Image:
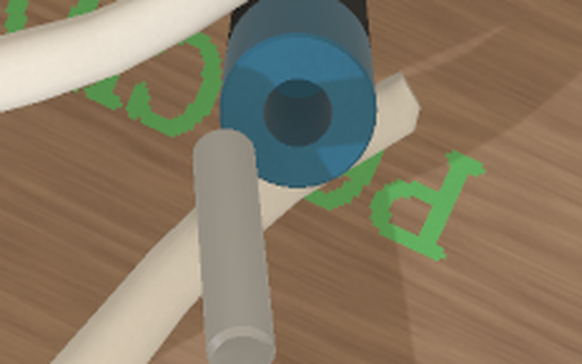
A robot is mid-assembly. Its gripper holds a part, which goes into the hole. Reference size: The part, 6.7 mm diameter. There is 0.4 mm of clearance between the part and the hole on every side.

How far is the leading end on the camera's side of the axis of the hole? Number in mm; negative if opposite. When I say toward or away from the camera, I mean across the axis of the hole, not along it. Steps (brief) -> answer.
Leading end at (223, 151), hole at (297, 113)
Gap along the axis ≈ 4.0 mm
Pushed straight in, it lands at (224, 139)
Its miss has a component of 31.6 px further from the camera
Scale that way ≈ 9.05 px/mm
Offset = 31.6 / 9.05 = 3.5 mm
=> -3.5

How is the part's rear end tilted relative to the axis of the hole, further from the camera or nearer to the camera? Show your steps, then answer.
Leading end at (223, 151)
30 mm back along its center line: (240, 340)
If it were straight, that would be at (211, 252)
The difference has a component of 92.1 px further from the camera
At about 9.82 px/mm, that's 92.1 / 9.82 = 9.4 mm
Its rear end leans asin(9.4 / 30) = 18° that way, so its leading end points nearer to the camera
=> Further

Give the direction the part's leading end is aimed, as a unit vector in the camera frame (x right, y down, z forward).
[-0.07, -0.75, 0.65]

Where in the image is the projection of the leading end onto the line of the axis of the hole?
(297, 124)
